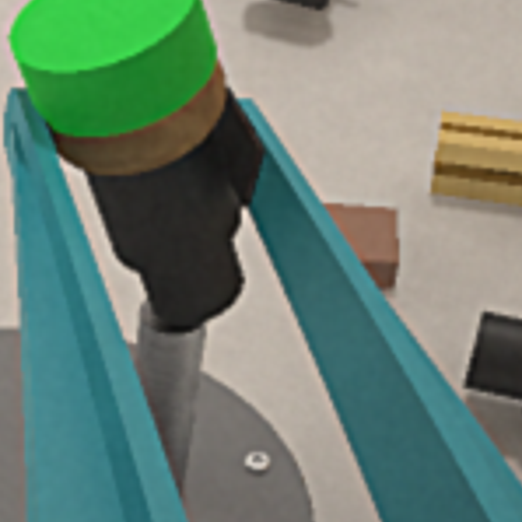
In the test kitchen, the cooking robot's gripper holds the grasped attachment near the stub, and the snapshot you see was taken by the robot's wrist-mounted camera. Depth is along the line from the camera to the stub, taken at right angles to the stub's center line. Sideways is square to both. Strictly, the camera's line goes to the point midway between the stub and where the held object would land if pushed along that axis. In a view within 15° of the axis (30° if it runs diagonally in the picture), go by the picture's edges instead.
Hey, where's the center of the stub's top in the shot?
(173, 312)

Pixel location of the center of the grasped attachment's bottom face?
(197, 291)

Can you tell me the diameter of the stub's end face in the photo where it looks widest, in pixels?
69 px

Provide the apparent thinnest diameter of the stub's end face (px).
44 px

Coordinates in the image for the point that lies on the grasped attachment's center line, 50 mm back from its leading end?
(112, 38)

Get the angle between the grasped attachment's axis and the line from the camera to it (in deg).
48°

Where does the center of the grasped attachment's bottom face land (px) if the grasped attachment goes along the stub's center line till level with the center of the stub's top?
(194, 309)

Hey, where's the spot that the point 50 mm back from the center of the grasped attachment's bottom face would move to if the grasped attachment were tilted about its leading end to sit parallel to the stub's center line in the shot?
(222, 8)

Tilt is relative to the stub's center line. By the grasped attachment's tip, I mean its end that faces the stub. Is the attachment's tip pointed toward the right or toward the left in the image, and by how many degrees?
Toward the right, 18°

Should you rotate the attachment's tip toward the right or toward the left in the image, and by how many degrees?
Toward the left, 18°
